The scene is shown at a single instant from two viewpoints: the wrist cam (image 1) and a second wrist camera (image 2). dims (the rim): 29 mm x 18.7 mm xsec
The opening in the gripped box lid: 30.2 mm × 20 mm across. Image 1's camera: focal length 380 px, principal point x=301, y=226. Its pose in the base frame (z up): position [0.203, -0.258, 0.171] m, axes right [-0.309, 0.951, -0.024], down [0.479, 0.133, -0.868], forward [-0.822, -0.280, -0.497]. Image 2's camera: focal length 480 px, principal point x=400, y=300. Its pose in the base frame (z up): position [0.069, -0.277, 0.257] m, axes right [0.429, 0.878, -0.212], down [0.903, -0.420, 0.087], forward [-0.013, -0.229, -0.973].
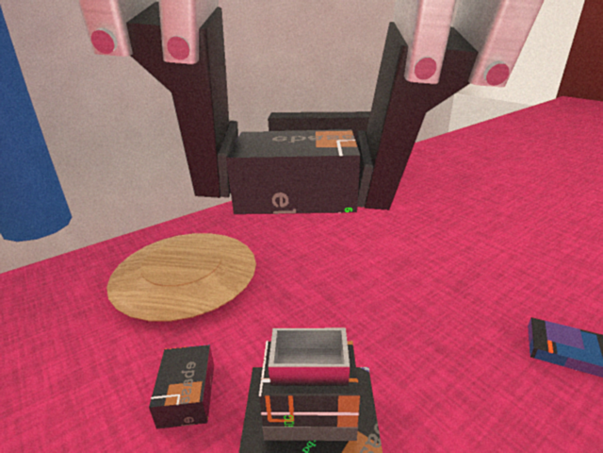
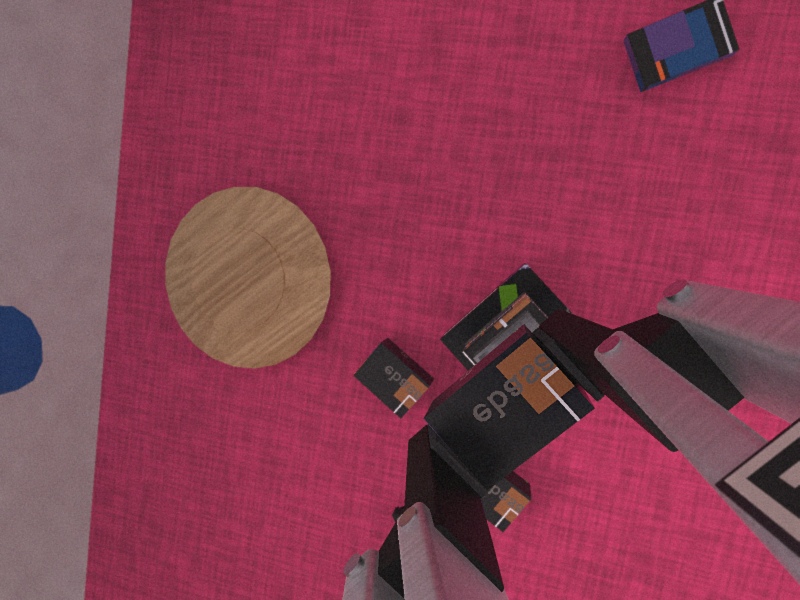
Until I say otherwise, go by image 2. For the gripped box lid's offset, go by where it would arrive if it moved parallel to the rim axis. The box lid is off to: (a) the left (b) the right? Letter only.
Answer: a

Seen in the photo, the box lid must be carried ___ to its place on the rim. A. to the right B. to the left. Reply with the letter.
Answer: A

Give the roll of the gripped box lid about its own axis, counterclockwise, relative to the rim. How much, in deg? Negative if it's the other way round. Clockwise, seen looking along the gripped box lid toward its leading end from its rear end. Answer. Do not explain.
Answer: 0

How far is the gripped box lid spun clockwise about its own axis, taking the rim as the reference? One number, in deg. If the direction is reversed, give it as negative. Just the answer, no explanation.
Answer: 0
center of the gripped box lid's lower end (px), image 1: x=296, y=195
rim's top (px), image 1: x=309, y=346
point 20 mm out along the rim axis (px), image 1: x=308, y=305
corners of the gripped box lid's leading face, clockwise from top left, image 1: x=246, y=181, x=349, y=179, x=357, y=213, x=233, y=215
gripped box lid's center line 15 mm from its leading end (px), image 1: x=294, y=147
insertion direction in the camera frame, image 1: [0.02, 0.87, 0.50]
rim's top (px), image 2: x=515, y=352
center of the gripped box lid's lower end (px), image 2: x=506, y=395
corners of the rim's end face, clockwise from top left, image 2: x=473, y=358, x=527, y=312, x=559, y=347, x=503, y=392
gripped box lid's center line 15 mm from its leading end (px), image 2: x=505, y=411
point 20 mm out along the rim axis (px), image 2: x=516, y=363
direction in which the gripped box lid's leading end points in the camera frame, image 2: [0.22, -0.09, 0.97]
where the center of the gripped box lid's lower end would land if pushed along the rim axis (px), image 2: x=505, y=352
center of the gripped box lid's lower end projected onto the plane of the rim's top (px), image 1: x=301, y=341
